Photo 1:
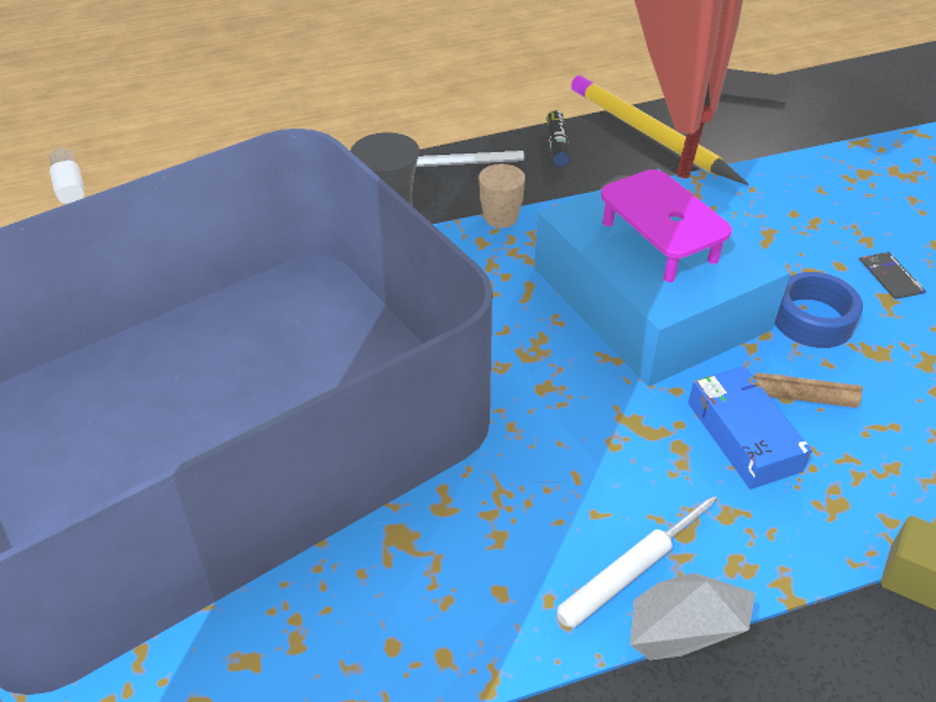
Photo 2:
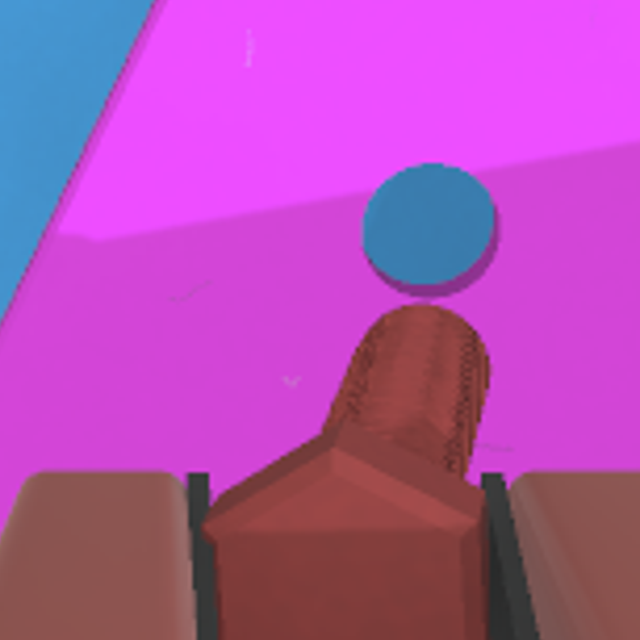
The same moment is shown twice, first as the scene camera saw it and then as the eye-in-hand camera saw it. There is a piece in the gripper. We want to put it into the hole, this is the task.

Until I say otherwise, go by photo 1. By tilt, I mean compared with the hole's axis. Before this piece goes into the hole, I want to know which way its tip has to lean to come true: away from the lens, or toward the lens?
Away from the lens

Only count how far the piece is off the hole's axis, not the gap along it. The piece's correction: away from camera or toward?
Toward the camera.

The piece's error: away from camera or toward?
Away from the camera.

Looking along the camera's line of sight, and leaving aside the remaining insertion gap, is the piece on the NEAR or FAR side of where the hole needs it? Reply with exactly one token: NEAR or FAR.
FAR

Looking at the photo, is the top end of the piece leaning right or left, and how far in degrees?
Right, 3.9°

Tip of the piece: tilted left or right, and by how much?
Left by 3.9°
